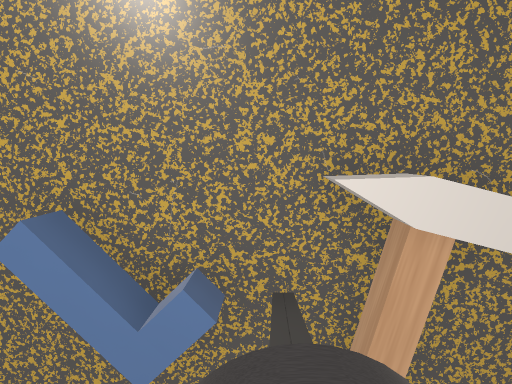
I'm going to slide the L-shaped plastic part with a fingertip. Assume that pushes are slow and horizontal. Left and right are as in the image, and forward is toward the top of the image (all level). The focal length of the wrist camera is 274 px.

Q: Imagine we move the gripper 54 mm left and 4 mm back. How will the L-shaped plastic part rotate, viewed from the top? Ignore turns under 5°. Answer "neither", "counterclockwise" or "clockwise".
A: neither

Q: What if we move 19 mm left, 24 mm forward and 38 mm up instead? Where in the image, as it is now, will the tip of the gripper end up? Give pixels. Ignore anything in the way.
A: (249, 287)

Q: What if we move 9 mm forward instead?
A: (282, 283)
